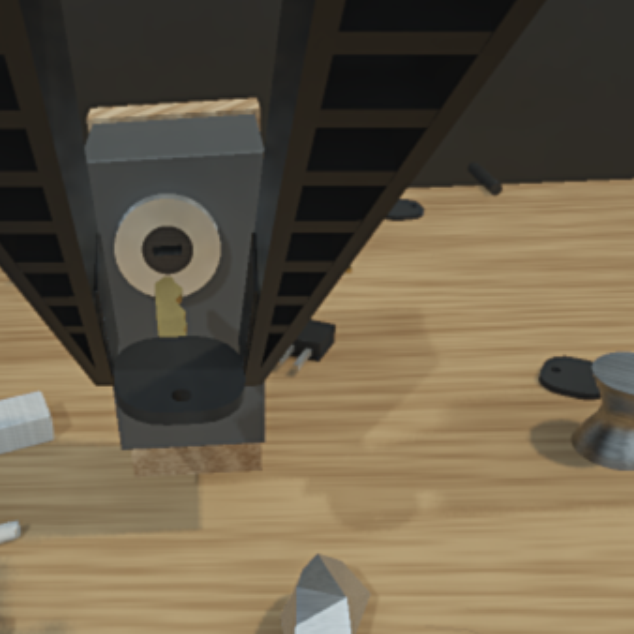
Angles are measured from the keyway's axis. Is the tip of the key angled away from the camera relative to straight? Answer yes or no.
no

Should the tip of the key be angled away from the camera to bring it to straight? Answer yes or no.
yes

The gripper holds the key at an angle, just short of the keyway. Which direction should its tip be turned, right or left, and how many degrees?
Right, 4 degrees

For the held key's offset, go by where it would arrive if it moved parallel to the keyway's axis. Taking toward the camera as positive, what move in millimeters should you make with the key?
3.9 mm
